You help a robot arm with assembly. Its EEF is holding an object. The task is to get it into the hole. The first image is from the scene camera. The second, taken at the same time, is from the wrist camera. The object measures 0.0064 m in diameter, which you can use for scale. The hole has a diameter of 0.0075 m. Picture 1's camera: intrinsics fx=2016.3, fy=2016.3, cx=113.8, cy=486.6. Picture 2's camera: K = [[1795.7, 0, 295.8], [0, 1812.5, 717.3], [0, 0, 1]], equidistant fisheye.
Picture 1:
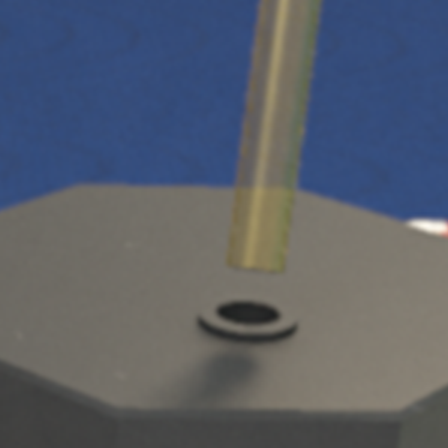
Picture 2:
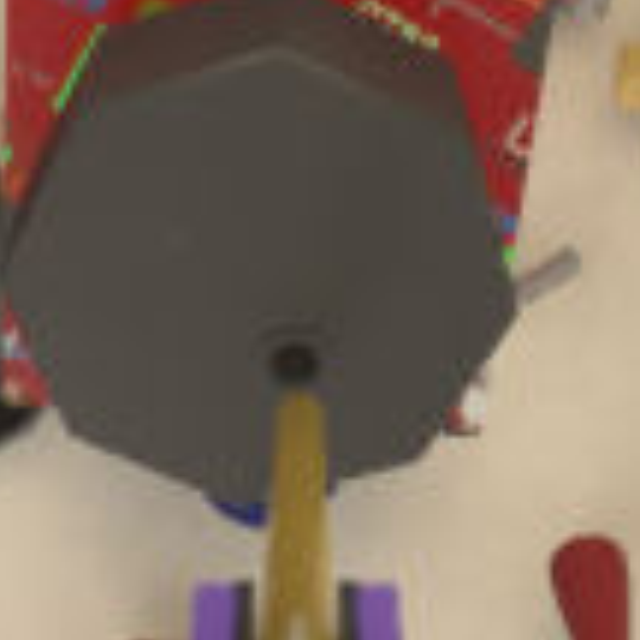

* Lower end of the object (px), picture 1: (254, 269)
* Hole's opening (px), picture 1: (248, 313)
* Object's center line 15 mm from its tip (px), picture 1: (273, 132)
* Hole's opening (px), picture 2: (294, 365)
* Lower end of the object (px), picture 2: (300, 415)
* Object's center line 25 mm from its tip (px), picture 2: (299, 442)
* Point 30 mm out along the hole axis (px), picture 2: (293, 479)
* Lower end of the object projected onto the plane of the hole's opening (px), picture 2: (300, 390)
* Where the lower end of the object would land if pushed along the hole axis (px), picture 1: (249, 328)
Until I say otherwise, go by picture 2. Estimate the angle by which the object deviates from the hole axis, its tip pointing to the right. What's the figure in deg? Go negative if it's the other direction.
0
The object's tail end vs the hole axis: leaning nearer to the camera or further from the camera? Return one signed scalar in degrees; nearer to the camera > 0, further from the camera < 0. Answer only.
24
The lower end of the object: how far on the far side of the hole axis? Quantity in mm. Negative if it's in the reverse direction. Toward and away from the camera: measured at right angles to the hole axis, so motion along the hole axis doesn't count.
4
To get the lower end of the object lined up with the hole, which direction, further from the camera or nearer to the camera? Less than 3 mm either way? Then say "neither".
Nearer
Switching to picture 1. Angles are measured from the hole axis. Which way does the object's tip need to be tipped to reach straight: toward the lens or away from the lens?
Away from the lens, by 24°.
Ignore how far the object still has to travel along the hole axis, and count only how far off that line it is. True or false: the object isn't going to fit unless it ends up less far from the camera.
False
